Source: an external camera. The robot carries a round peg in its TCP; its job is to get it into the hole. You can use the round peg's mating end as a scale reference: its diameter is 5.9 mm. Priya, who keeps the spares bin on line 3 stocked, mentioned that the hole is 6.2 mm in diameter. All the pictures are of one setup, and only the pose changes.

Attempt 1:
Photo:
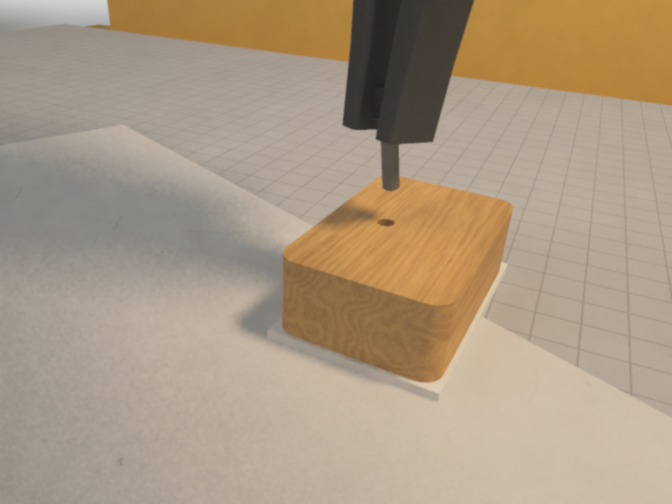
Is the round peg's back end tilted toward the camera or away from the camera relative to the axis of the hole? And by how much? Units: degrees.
Away, 1 deg

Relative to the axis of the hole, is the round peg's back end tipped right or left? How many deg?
Left, 7 deg

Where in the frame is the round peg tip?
(391, 188)

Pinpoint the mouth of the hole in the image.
(385, 221)

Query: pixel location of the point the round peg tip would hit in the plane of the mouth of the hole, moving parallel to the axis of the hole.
(387, 220)

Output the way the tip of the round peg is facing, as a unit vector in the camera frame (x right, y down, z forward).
[0.07, 0.89, 0.46]

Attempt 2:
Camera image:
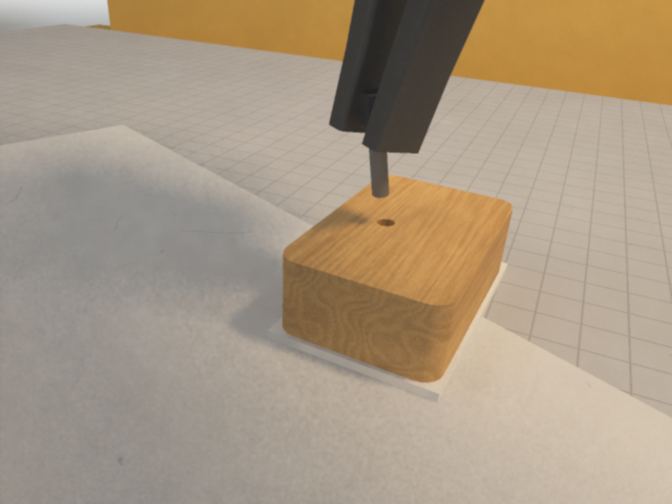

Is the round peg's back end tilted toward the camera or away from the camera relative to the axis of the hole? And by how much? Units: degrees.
0 deg

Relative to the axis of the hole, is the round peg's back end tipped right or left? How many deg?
Left, 8 deg

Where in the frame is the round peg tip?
(380, 195)

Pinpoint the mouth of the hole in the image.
(385, 221)

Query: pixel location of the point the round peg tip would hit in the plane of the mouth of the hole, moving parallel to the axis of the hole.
(377, 224)

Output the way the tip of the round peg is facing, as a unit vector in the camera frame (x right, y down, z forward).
[0.09, 0.88, 0.46]

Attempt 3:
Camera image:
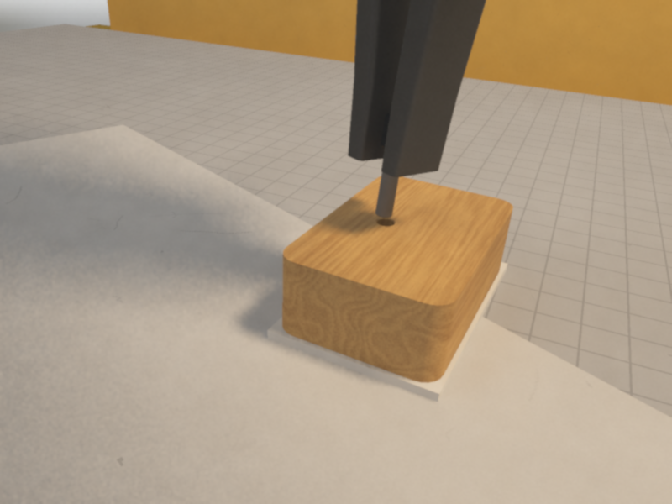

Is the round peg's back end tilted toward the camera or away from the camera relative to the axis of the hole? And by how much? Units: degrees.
Away, 3 deg

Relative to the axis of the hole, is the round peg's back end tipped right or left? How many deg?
Right, 4 deg

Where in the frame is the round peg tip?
(383, 215)

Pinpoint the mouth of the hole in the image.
(385, 221)

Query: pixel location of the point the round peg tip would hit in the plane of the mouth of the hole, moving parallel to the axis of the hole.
(382, 222)

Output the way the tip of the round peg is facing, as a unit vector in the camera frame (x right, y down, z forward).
[-0.12, 0.89, 0.43]

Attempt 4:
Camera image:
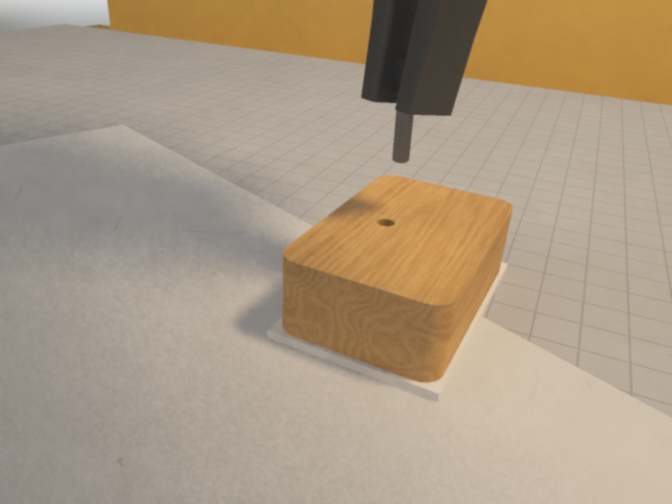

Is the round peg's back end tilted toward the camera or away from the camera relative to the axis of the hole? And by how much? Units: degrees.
Toward, 1 deg

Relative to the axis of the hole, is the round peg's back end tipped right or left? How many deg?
Left, 1 deg

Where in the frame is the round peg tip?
(400, 160)

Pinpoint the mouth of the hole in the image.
(385, 221)

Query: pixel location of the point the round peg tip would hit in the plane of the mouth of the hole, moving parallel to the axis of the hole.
(394, 212)

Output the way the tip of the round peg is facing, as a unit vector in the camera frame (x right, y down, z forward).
[-0.03, 0.87, 0.50]

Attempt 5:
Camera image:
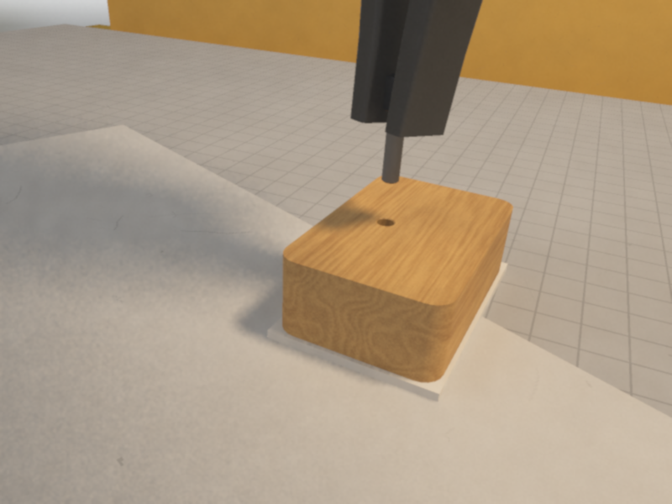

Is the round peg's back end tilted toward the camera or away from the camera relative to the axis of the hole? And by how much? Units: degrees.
0 deg

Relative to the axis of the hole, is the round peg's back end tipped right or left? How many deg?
0 deg

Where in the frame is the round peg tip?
(390, 181)

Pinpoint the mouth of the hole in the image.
(385, 221)

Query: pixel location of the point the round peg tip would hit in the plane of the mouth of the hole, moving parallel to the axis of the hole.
(385, 221)

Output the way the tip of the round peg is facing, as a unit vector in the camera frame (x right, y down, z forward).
[-0.05, 0.87, 0.48]

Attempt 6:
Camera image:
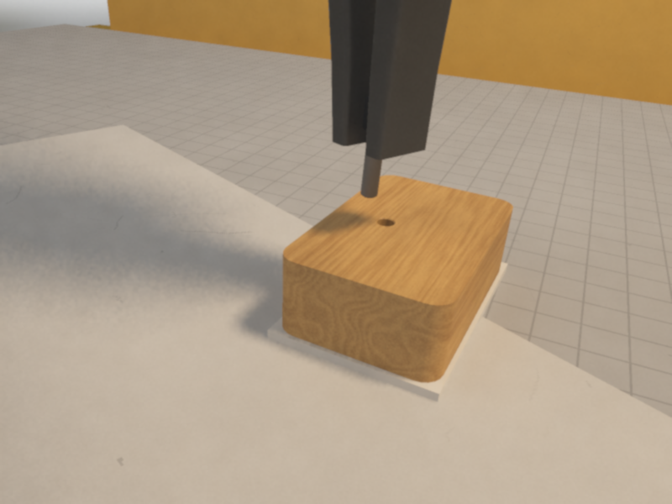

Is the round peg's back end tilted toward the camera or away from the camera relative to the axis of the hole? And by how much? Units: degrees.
Toward, 6 deg

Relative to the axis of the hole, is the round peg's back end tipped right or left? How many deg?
Right, 2 deg

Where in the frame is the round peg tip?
(368, 194)

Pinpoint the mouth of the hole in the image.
(385, 221)

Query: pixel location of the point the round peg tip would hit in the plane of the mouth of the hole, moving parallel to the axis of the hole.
(366, 219)

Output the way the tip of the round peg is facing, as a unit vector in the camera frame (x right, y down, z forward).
[-0.08, 0.81, 0.58]

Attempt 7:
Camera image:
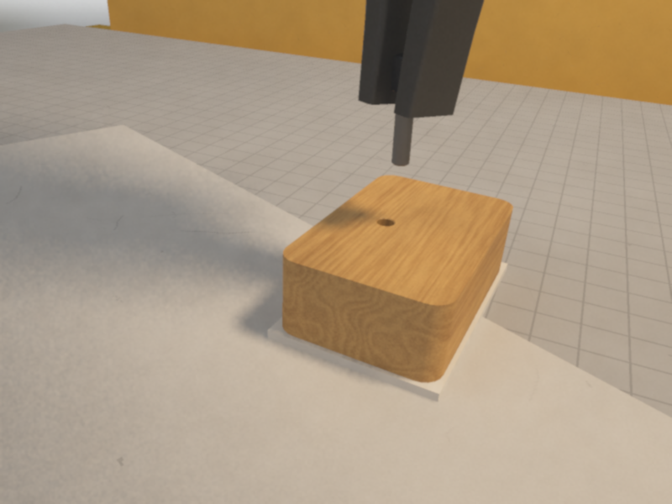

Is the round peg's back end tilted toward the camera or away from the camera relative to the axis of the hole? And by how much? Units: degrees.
Toward, 1 deg

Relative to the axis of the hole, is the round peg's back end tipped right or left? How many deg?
Left, 1 deg

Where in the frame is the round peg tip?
(400, 163)

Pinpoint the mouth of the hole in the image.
(385, 221)

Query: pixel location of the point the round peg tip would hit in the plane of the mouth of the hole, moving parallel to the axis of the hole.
(393, 221)

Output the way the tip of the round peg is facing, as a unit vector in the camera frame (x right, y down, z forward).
[-0.02, 0.87, 0.50]

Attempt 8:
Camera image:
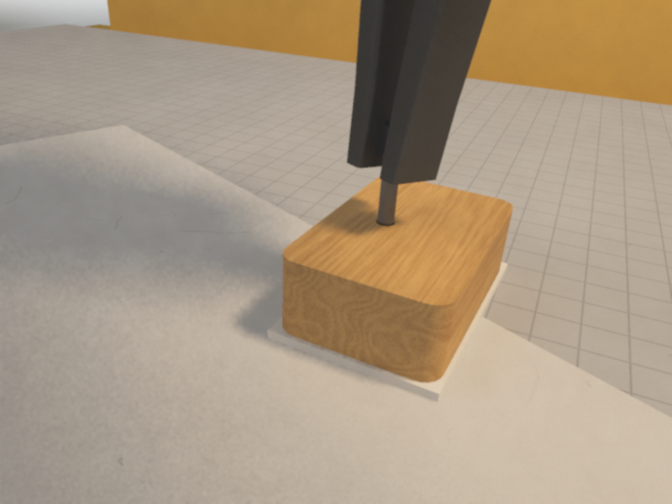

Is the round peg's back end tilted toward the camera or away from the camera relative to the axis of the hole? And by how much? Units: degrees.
0 deg

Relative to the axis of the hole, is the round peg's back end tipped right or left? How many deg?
0 deg

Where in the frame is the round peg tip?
(385, 221)

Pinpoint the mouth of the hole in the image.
(385, 221)

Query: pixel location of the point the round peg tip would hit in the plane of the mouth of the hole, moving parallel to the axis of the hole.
(385, 221)

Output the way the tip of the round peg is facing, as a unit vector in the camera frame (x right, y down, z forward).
[-0.05, 0.88, 0.48]
